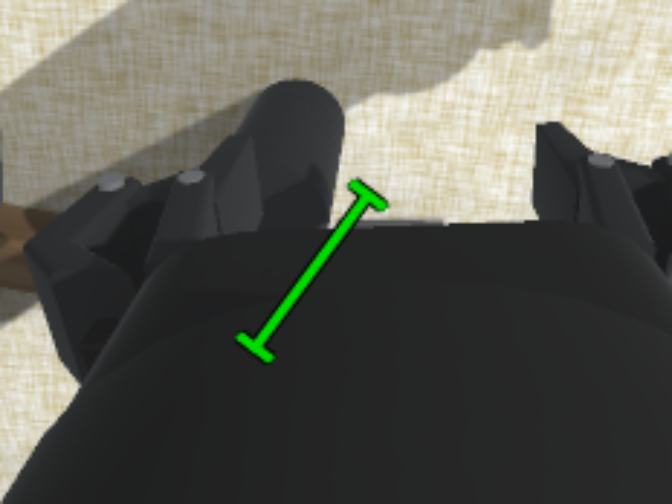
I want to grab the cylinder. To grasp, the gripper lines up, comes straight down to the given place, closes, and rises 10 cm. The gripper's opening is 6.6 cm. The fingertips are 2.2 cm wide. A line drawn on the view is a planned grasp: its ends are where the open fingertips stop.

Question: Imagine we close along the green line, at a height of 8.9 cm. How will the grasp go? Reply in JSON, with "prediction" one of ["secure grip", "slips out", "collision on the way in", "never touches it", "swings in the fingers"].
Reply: {"prediction": "never touches it"}
